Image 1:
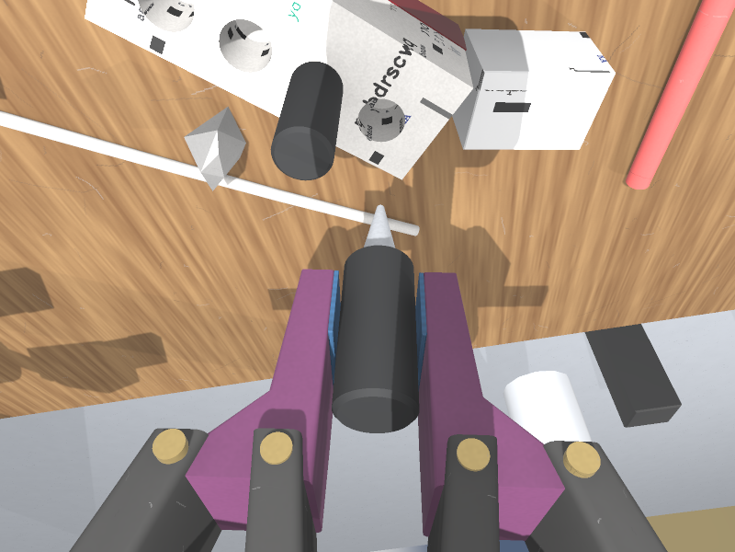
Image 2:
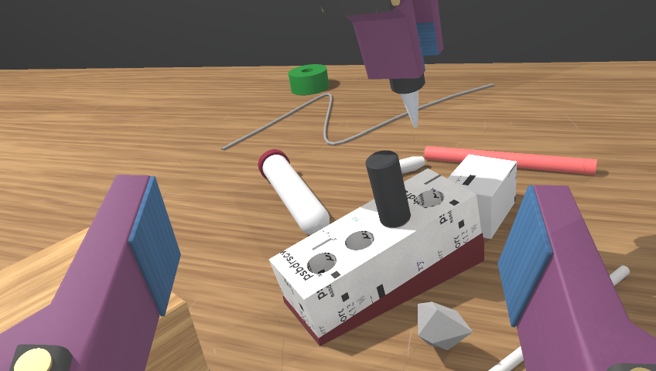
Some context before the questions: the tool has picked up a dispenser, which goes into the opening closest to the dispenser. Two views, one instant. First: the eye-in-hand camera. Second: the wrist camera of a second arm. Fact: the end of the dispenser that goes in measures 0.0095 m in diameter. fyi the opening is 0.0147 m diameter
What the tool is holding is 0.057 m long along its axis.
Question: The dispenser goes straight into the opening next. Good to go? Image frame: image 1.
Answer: Yes. It's lined up and straight, so slide it straight in.
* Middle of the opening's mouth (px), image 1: (381, 121)
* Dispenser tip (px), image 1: (380, 207)
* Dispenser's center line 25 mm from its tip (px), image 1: (378, 281)
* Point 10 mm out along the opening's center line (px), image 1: (380, 139)
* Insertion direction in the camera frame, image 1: [0.03, -0.73, 0.68]
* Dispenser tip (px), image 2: (415, 126)
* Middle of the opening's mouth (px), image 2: (429, 198)
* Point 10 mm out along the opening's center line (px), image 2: (426, 182)
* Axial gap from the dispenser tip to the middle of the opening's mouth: 42.1 mm
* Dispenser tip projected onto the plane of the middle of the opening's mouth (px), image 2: (429, 197)
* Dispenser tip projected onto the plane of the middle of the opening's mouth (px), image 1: (382, 119)
